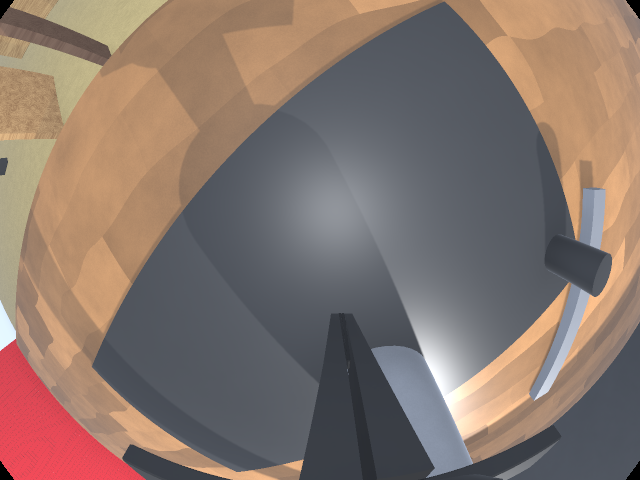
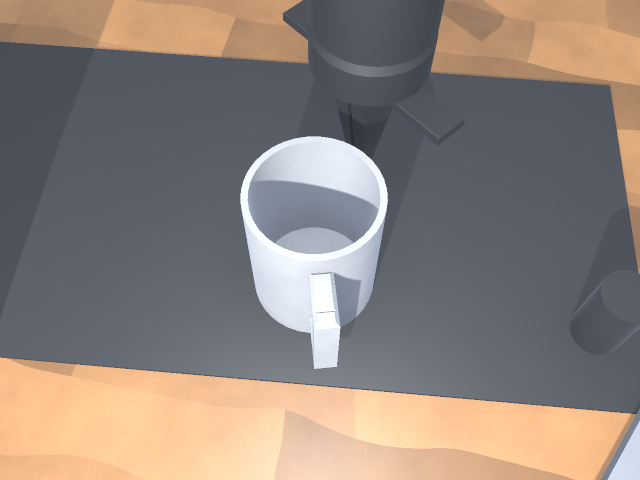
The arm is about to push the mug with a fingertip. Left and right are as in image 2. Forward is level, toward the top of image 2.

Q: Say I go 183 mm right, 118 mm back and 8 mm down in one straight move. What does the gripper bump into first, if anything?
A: The cylinder
